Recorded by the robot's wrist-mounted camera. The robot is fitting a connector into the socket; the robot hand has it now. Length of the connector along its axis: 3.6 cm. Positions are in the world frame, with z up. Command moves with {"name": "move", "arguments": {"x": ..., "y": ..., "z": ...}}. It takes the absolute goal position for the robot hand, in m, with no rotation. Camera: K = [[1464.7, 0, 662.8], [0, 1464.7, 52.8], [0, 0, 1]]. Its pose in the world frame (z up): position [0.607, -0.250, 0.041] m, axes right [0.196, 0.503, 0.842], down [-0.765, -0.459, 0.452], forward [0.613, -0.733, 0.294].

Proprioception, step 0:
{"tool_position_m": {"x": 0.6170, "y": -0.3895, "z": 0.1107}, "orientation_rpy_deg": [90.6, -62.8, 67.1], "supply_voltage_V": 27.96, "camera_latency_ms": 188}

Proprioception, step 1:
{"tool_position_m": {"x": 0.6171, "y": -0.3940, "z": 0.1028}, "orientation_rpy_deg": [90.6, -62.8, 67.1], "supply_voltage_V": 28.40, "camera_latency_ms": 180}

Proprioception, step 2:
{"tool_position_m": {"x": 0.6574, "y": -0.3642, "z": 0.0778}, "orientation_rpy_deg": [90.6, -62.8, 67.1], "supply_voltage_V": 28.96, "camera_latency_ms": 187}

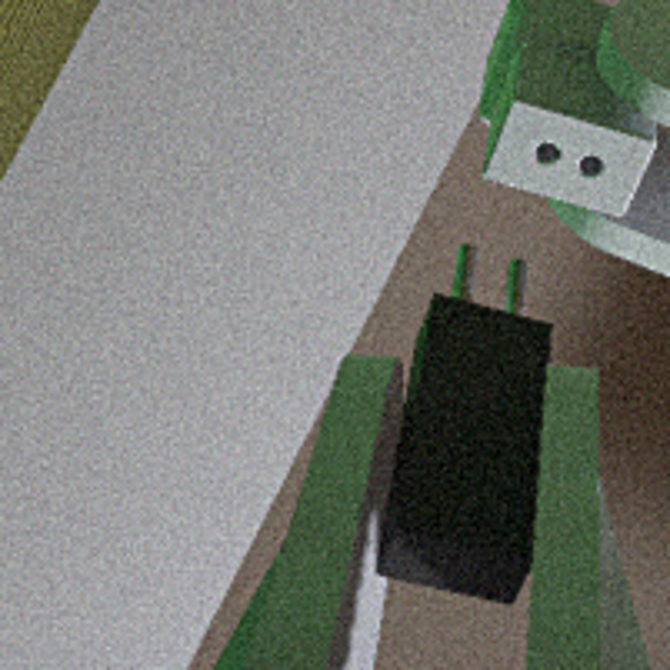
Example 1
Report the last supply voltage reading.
28.96 V

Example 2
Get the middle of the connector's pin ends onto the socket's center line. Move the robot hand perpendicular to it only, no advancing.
{"name": "move", "arguments": {"x": 0.6581, "y": -0.3627, "z": 0.0845}}
